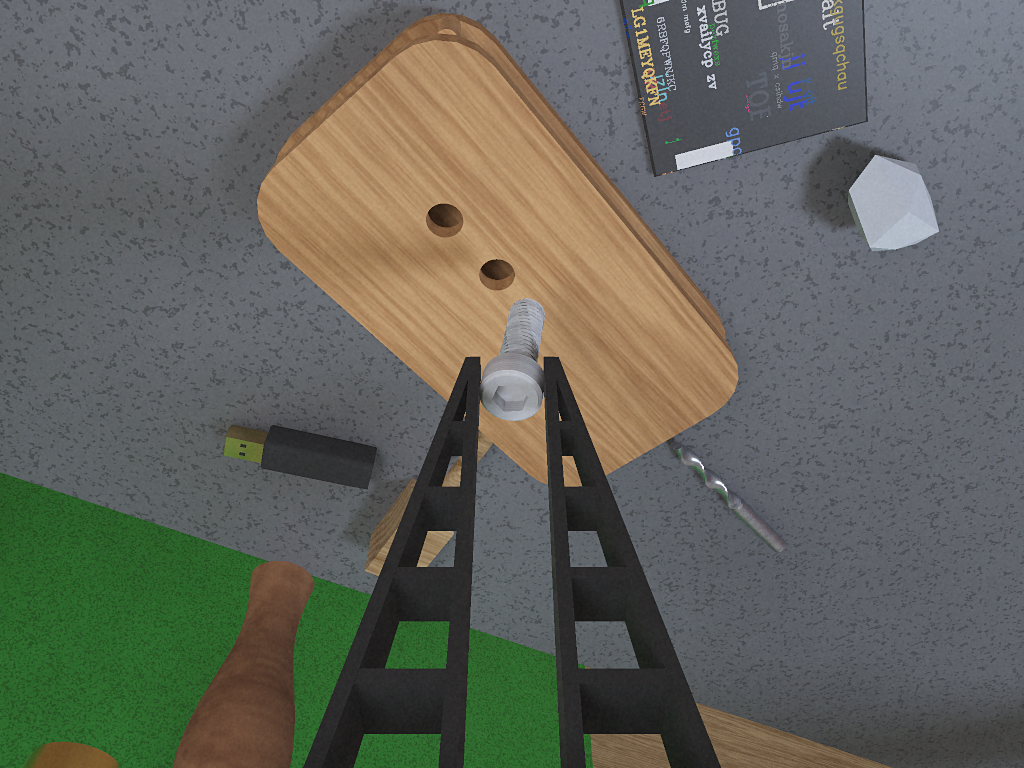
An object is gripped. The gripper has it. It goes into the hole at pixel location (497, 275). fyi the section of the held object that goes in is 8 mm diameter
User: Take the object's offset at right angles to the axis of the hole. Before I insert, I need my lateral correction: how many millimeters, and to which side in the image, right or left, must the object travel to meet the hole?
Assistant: 7 mm, left

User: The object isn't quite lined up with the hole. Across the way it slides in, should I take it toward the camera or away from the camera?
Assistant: away

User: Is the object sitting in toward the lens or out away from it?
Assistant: in

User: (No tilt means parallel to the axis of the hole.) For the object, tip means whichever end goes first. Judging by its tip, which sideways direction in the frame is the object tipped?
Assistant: Right

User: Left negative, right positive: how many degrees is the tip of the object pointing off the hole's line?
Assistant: 7°

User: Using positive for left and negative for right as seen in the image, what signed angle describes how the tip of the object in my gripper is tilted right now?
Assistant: -7°
